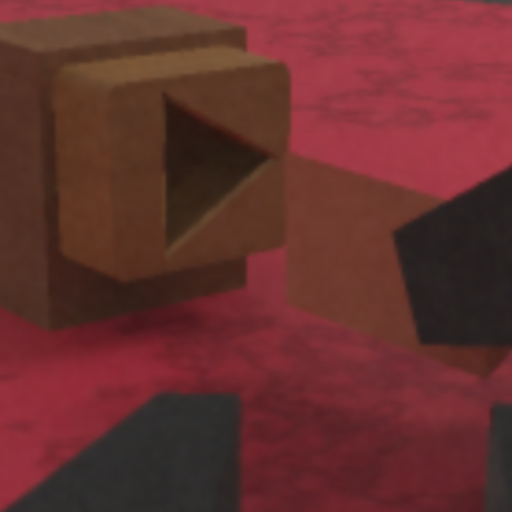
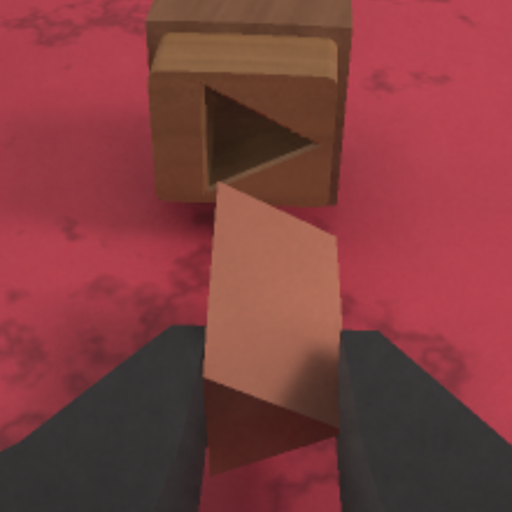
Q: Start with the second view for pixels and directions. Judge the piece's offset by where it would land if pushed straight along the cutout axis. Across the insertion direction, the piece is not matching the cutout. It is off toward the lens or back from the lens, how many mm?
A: Back from the lens, 3 mm.
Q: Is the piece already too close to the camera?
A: No
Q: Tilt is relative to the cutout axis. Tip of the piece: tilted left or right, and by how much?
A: Left by 2°
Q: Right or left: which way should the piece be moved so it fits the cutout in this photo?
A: left
